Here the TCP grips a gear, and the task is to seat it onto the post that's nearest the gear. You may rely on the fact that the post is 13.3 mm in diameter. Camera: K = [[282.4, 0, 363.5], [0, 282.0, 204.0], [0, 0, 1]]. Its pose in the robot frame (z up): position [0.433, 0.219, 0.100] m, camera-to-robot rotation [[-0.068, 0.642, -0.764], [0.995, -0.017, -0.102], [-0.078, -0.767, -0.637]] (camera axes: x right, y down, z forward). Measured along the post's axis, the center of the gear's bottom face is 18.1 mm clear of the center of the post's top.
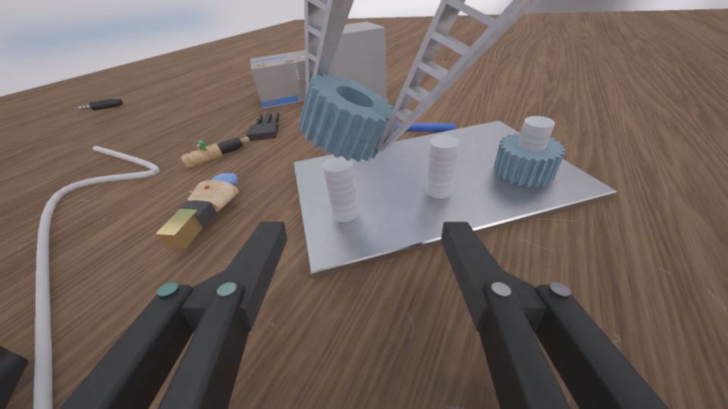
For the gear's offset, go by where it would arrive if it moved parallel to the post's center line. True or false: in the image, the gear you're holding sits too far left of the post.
False
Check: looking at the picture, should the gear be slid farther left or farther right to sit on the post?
Farther left
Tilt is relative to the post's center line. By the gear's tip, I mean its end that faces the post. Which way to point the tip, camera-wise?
Toward the camera.
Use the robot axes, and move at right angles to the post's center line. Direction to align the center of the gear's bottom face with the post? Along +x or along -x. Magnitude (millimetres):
-x, 10.0 mm
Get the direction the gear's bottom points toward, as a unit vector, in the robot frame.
[0.01, -0.44, -0.90]
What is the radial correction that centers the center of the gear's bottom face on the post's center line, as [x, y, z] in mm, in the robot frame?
[-10.0, -4.9, 0.0]
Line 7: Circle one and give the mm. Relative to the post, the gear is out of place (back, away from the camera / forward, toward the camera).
Forward, toward the camera, 10.8 mm
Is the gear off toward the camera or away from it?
toward
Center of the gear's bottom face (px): (340, 136)
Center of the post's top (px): (337, 163)
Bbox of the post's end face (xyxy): [322, 156, 352, 171]
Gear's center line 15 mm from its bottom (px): (354, 98)
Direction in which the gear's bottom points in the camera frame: [-0.37, 0.70, 0.61]
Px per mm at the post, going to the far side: 1.2
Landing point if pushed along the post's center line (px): (345, 176)
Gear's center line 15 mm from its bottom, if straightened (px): (334, 95)
